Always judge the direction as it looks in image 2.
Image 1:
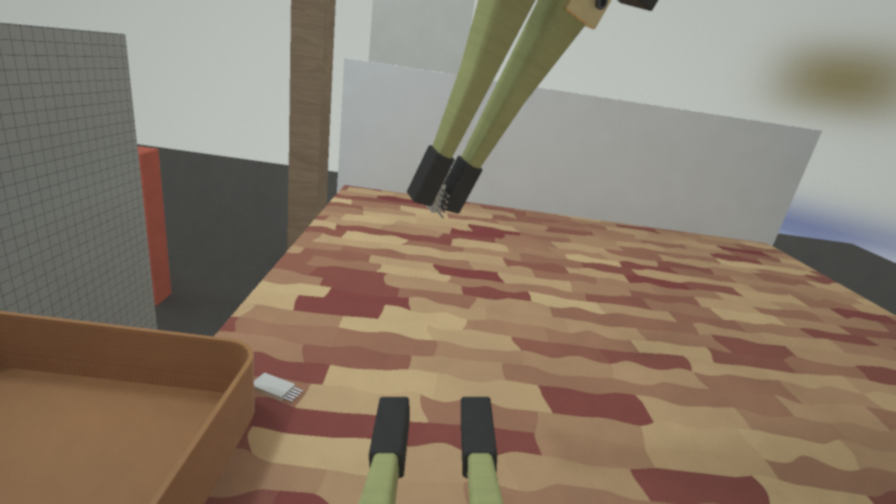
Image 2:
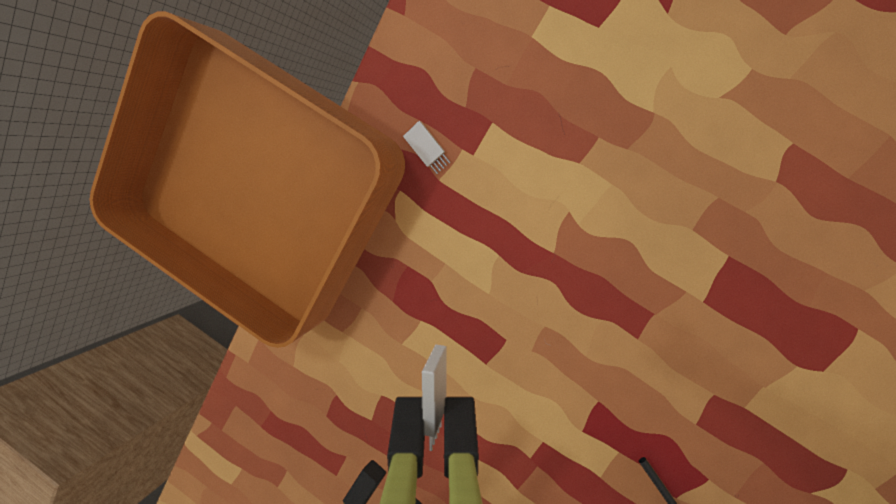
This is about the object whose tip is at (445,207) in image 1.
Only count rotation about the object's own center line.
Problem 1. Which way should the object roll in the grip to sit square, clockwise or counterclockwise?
Counterclockwise
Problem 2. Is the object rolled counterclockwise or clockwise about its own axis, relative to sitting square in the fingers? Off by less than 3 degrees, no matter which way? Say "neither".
Clockwise
